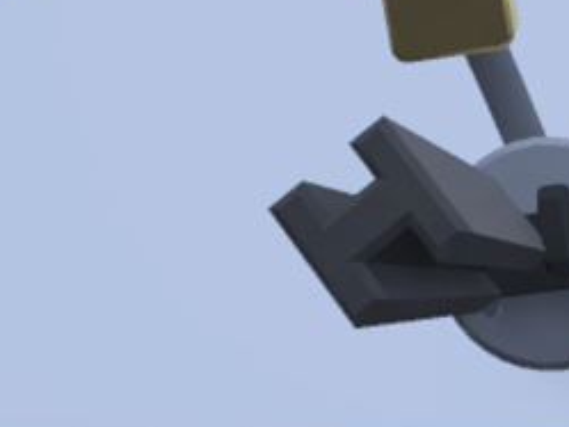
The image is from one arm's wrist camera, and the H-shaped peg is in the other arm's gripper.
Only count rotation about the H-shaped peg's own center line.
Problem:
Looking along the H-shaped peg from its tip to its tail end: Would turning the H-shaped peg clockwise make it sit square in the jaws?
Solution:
yes
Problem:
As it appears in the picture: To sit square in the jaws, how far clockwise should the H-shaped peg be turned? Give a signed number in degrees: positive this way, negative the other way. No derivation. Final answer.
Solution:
31
